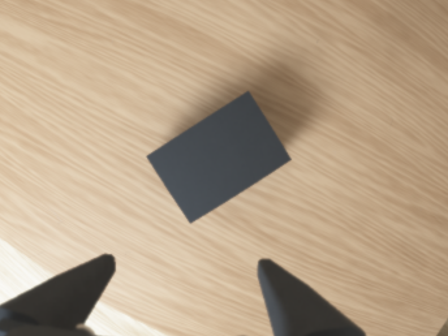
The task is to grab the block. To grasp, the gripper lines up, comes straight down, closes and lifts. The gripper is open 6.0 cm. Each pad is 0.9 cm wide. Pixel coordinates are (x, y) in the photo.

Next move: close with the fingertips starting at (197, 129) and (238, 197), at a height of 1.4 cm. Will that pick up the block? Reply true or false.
false
